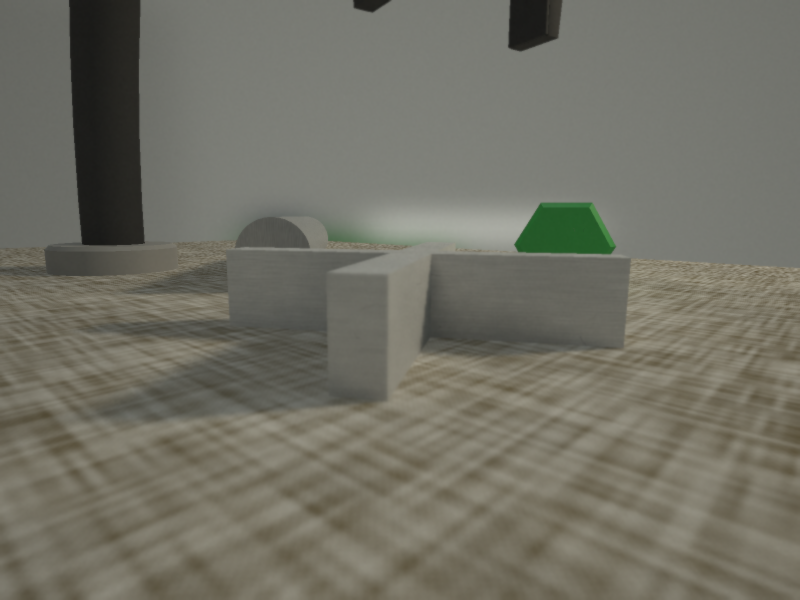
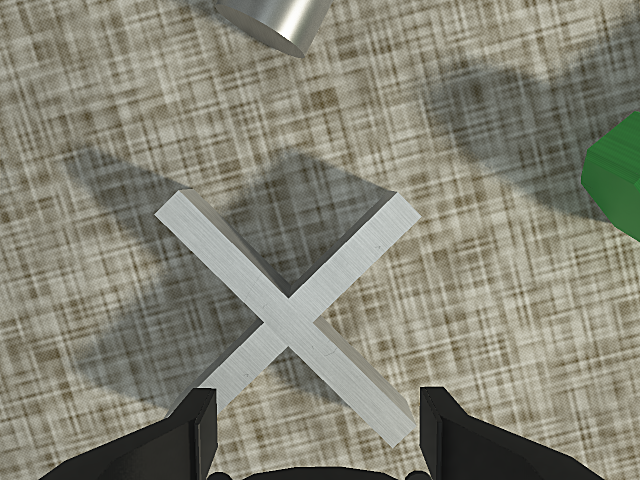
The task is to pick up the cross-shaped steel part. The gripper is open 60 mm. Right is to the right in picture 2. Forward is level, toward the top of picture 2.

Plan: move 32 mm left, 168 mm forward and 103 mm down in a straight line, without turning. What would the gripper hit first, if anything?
The steel rod
